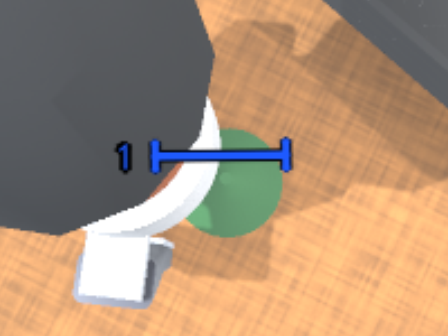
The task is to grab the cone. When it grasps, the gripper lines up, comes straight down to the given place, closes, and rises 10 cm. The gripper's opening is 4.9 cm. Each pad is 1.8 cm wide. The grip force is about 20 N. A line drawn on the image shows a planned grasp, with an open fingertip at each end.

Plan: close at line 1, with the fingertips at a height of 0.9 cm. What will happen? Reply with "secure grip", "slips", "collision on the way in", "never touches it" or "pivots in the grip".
slips
